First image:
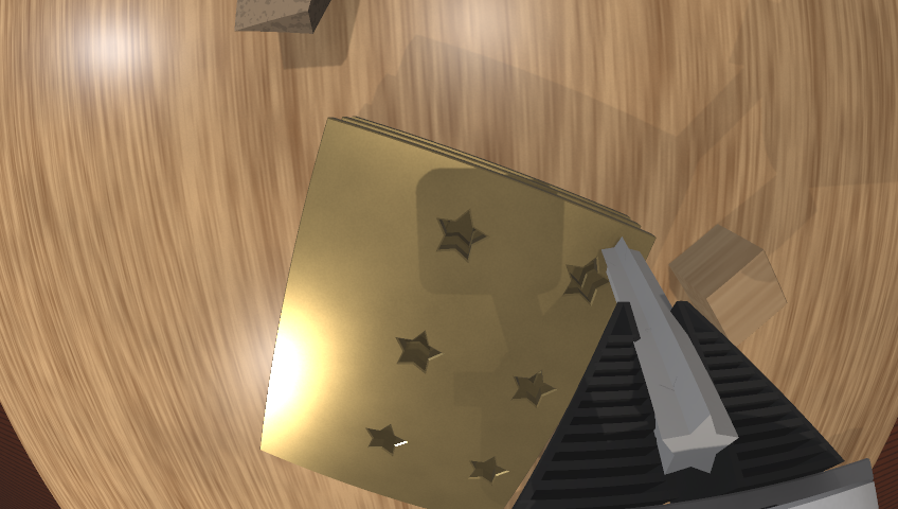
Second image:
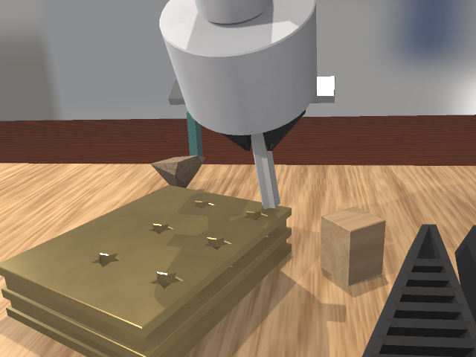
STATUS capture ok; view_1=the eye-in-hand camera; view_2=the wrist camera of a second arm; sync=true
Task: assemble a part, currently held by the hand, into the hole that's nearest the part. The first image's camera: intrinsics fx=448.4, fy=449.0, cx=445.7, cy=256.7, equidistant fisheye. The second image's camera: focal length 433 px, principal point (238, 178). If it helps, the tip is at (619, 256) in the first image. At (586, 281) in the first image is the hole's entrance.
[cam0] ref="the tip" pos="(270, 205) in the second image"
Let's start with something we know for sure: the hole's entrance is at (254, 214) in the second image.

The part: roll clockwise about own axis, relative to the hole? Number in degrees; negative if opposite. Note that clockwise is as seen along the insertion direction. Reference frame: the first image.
-20

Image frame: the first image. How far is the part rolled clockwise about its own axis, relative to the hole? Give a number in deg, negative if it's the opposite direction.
-20

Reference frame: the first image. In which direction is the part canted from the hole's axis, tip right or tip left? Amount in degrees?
7° right

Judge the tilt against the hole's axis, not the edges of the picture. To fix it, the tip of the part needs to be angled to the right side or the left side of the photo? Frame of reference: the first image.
It needs to be angled to the left side.

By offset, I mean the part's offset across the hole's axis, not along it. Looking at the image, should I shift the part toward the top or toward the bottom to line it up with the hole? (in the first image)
Shift it toward the bottom of the image.

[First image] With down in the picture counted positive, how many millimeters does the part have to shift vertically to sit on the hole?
10.6 mm

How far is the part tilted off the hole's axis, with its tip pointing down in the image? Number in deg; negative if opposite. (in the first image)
-1
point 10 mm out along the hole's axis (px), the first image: (592, 292)
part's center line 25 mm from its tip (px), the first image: (632, 284)
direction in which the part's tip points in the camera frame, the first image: [0.21, -0.33, 0.92]
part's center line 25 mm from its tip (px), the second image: (265, 174)
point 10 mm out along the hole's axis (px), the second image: (254, 202)
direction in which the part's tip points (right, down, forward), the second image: [0.18, 0.93, 0.31]
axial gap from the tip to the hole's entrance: 0.0035 m
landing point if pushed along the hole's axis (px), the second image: (270, 209)
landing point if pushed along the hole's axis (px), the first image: (617, 253)
